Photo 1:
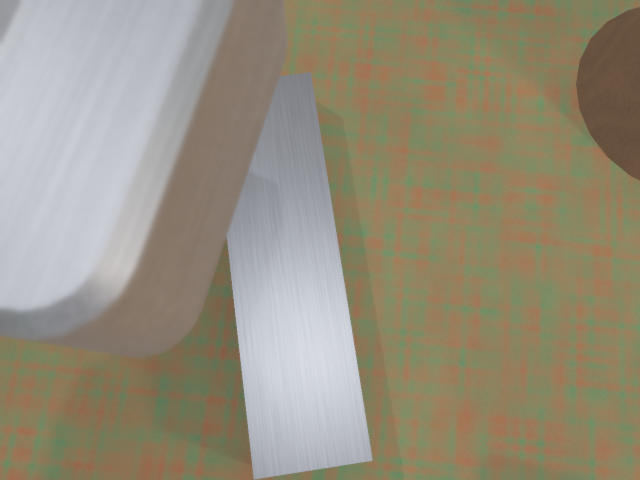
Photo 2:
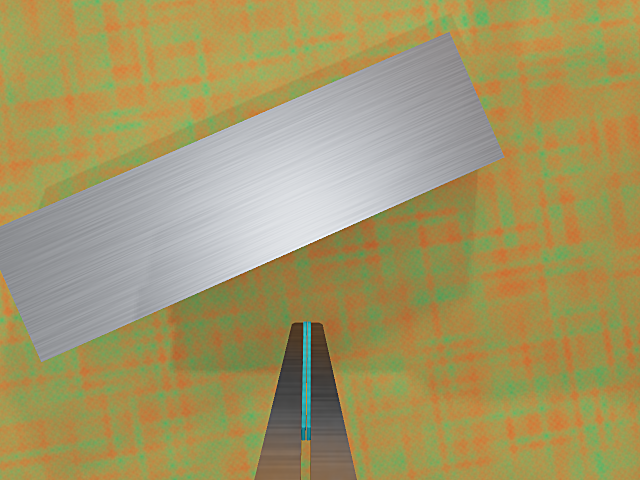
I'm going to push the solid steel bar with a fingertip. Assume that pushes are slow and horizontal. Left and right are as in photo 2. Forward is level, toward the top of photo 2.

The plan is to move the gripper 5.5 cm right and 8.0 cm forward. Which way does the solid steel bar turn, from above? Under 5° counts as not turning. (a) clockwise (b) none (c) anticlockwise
c

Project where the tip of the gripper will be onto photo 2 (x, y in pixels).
[495, 54]

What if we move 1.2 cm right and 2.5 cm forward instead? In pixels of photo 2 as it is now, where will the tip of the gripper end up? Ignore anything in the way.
[348, 242]

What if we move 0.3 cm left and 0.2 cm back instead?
[295, 334]

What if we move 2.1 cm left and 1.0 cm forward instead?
[233, 294]

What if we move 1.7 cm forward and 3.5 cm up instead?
[306, 279]
